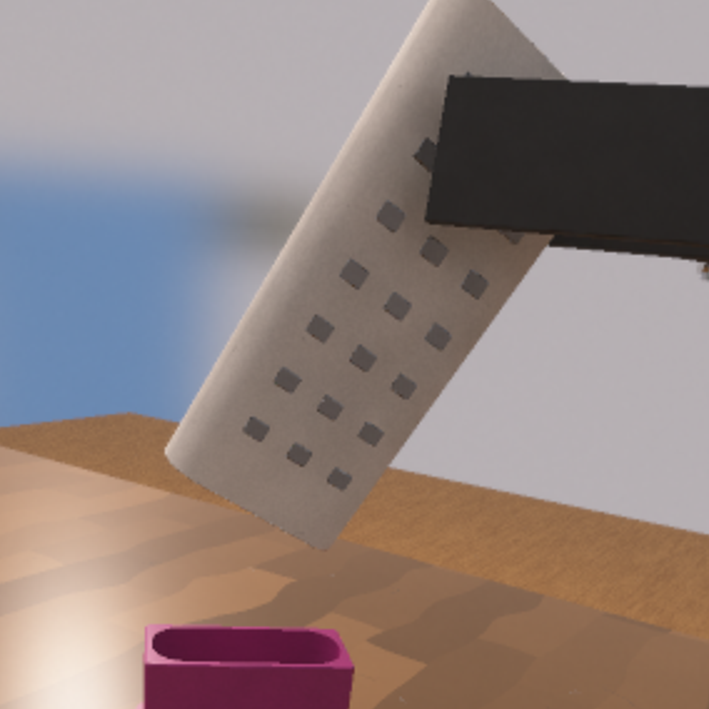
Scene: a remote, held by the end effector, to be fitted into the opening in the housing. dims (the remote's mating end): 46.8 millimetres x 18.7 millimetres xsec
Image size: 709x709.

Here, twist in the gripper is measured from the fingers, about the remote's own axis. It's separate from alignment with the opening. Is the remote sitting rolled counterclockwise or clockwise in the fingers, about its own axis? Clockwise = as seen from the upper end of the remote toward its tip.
counterclockwise

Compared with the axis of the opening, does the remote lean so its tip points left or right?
left

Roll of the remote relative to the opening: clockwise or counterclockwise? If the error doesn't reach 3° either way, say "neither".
counterclockwise

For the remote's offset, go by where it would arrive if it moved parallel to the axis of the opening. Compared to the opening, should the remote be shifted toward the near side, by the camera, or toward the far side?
Toward the far side, 3.3 mm.

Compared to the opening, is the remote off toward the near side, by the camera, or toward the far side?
Toward the near side, 3.3 mm.

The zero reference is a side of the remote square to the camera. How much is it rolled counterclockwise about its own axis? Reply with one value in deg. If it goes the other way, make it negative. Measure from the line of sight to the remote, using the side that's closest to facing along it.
22
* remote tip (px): (249, 501)
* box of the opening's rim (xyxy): [151, 627, 339, 664]
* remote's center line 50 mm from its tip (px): (373, 310)
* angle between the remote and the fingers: 64°

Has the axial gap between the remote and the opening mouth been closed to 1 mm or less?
no
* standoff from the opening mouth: 39.3 mm
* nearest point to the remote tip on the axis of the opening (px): (257, 498)
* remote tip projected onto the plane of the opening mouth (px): (238, 649)
